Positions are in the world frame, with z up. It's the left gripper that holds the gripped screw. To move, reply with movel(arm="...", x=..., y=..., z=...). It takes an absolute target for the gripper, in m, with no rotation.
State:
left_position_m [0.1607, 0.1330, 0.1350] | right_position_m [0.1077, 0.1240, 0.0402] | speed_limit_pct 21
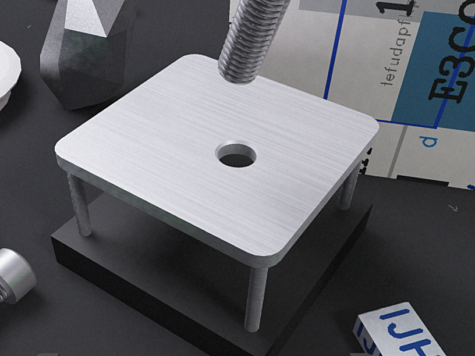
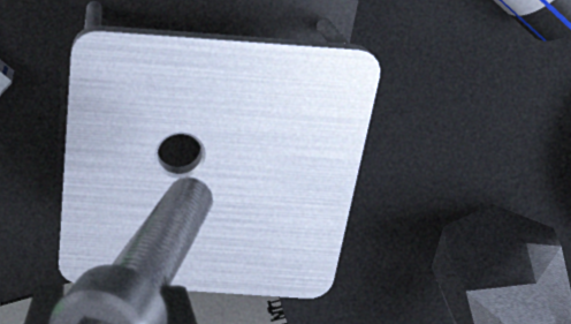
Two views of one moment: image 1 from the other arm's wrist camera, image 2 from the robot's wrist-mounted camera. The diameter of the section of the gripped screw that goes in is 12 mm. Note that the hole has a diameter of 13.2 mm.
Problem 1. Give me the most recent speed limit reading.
21%

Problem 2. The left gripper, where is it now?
[0.1607, 0.1330, 0.1350]

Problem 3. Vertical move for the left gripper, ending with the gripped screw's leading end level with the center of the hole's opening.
movel(arm="left", x=0.1607, y=0.1330, z=0.1017)
